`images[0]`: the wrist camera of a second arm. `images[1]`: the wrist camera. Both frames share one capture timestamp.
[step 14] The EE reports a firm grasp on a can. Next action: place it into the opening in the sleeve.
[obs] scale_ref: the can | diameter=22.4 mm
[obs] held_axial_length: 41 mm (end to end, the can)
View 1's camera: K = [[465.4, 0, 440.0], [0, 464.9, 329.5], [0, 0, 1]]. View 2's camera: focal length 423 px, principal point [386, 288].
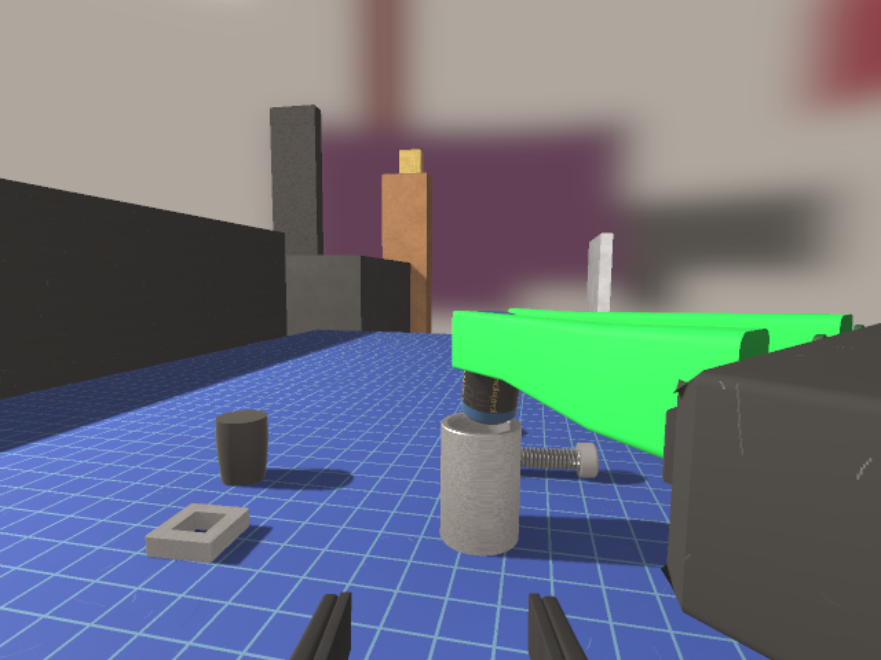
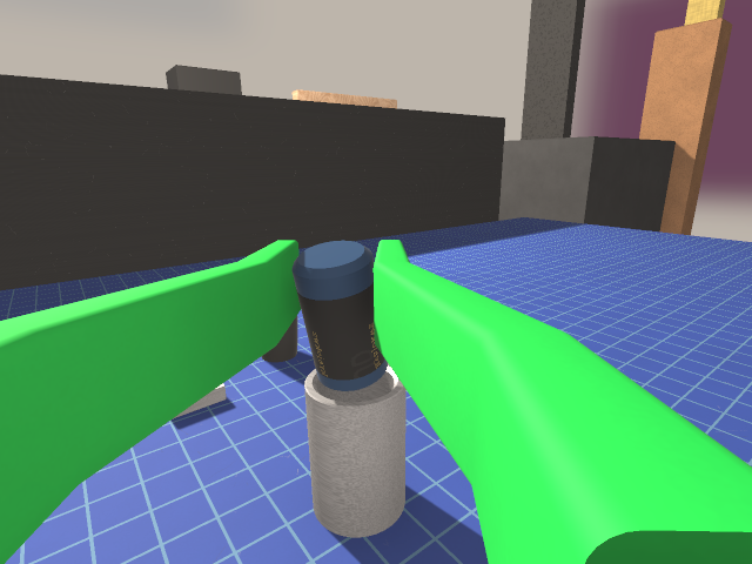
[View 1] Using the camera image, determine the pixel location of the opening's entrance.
[481, 422]
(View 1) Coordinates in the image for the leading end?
[488, 413]
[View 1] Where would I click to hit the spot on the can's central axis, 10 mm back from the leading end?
[490, 391]
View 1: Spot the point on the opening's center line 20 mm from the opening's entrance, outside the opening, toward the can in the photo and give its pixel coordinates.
[482, 374]
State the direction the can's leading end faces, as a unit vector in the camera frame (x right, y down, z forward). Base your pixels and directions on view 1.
[-0.06, 0.95, 0.32]
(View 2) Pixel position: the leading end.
[353, 371]
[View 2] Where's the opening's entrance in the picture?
[355, 378]
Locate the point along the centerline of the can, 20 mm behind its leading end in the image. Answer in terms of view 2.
[343, 318]
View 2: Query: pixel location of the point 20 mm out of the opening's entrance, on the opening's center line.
[353, 322]
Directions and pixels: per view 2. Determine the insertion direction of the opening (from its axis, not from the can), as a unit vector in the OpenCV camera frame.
[0.01, 0.96, 0.29]
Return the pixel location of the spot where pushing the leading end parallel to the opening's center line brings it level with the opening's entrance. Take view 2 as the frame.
[353, 385]
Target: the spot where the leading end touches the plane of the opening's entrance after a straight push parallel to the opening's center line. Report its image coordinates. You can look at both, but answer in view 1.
[488, 424]
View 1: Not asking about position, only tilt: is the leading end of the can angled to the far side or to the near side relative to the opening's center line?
Far side
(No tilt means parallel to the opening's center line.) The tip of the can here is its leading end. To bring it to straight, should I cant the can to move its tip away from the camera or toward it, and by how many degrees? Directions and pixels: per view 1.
Tip toward the camera, 12°
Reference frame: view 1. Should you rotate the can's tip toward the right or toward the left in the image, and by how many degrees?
Toward the right, 4°
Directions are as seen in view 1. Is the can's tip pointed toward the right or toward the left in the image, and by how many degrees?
Toward the left, 4°
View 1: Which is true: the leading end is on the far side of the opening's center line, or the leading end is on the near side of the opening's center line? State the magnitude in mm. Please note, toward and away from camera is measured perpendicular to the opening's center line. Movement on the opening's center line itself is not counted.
3 mm to the near side
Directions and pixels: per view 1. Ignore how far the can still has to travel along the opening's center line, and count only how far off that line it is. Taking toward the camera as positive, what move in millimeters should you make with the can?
-3 mm
